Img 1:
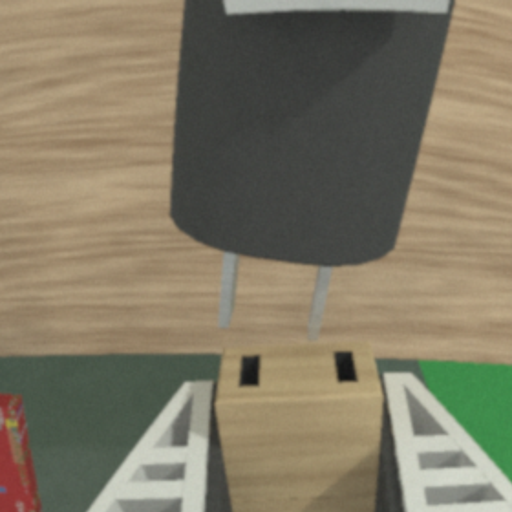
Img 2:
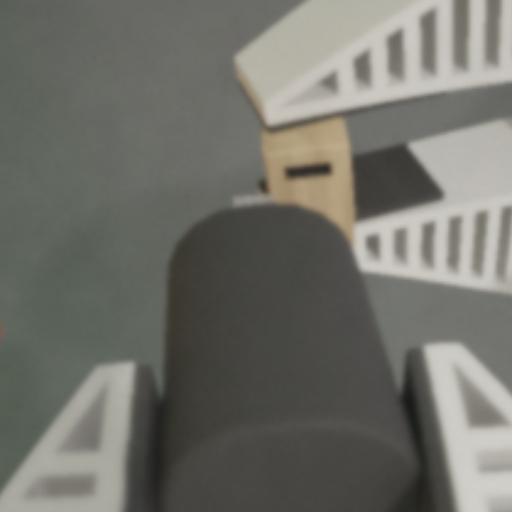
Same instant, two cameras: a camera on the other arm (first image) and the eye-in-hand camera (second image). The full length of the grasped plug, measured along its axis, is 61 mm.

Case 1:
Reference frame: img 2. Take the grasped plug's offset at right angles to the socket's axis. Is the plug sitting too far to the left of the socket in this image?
Yes
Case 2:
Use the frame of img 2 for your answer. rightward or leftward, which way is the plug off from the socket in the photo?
leftward
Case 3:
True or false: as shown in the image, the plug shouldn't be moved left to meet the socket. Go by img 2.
True
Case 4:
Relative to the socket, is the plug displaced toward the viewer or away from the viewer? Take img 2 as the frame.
Away from the viewer
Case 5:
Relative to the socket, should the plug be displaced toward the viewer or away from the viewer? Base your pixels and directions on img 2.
Toward the viewer
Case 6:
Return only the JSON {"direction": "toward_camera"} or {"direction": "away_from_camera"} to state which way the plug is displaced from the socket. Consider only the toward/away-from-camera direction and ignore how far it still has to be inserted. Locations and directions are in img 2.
{"direction": "away_from_camera"}
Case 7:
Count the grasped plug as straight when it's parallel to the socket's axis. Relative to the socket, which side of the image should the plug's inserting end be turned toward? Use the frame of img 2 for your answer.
Right
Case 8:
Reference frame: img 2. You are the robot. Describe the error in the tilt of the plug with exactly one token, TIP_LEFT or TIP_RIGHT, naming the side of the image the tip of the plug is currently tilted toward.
TIP_LEFT
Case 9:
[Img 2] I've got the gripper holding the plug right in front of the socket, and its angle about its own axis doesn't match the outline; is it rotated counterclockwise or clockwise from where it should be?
It's rotated 4° clockwise from where it should be.
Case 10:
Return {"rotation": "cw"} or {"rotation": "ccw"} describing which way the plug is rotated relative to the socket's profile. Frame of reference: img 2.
{"rotation": "cw"}
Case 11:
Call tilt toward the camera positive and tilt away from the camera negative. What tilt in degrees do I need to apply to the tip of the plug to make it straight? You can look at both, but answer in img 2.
+10°
